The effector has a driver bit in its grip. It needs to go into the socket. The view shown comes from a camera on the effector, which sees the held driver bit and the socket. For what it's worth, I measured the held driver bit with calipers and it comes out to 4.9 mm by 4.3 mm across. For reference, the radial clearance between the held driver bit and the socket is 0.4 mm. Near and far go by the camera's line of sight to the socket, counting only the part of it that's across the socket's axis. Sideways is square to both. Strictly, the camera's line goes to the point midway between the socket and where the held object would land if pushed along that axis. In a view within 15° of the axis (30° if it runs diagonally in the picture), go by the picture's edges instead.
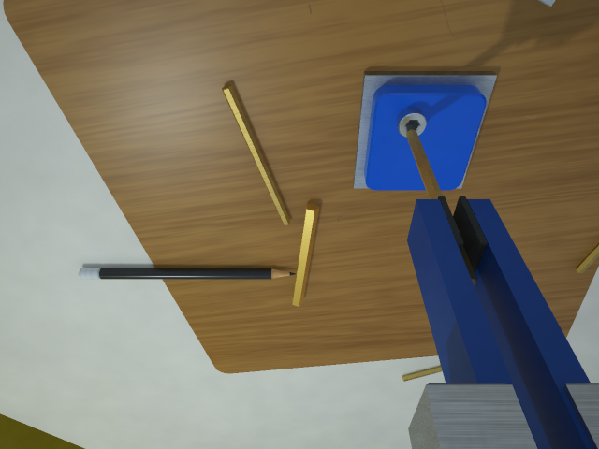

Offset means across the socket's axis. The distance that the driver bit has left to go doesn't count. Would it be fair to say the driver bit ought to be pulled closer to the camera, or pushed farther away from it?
pulled
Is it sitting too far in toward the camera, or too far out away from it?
Too far out away from it
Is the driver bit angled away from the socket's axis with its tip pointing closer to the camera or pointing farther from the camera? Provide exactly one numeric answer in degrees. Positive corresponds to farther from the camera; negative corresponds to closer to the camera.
0
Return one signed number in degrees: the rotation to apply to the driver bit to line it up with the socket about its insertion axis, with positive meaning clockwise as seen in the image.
-15
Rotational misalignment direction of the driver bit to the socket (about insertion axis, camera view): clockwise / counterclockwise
clockwise
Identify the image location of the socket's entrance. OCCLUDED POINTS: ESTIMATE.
x=412, y=126
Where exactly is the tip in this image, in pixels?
x=411, y=133
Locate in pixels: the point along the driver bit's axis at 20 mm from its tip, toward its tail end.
x=420, y=158
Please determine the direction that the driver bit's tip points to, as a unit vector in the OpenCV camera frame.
[0.00, -0.66, 0.75]
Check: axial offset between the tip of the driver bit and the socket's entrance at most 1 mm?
yes
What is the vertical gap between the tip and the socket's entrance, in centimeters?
0.0
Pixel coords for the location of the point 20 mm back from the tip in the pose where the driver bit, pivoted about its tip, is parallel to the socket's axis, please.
x=421, y=158
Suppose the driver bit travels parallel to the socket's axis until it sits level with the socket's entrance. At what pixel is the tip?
x=411, y=133
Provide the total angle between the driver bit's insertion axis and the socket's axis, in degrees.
0
